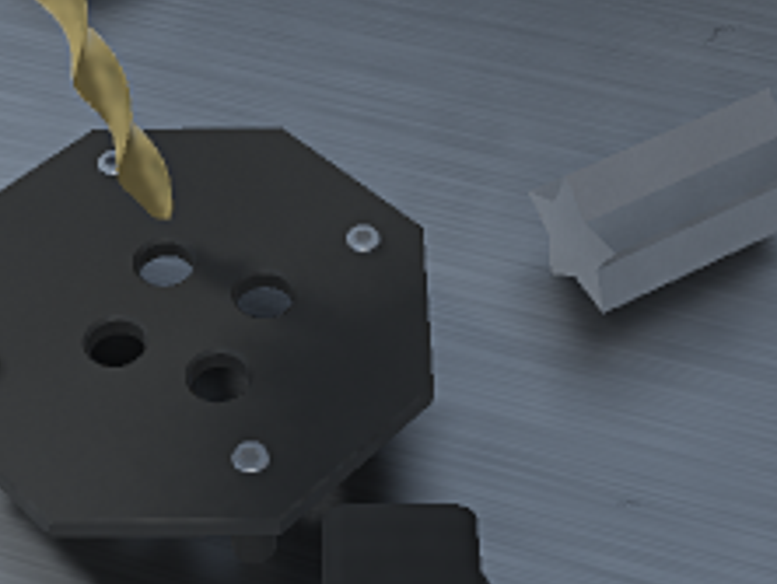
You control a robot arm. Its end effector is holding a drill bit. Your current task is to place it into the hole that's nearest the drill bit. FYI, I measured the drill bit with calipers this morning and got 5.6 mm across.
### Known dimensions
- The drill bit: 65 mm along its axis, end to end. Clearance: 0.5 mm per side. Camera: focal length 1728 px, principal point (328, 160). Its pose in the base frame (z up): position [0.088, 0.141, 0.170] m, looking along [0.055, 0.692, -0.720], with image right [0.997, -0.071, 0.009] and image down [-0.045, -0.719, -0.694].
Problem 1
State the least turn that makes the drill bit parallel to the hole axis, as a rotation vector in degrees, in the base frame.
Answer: [5, 15, 0]
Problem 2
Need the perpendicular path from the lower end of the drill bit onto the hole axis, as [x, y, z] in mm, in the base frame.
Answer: [0.5, -2.4, 0.0]
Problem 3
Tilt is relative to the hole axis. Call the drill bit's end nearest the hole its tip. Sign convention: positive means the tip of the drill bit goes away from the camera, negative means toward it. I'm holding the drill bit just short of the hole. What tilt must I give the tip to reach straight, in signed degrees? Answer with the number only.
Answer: 6
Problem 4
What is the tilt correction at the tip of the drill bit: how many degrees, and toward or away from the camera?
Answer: 6° away from the camera
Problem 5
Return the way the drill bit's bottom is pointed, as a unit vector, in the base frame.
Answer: [0.26, -0.09, -0.96]
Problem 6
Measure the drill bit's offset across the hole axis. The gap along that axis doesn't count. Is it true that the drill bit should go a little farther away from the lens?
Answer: No
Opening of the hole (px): (165, 261)
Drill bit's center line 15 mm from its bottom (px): (113, 110)
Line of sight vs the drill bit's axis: 51°
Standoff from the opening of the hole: 6.8 mm
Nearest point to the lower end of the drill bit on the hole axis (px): (161, 222)
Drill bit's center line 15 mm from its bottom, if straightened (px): (148, 113)
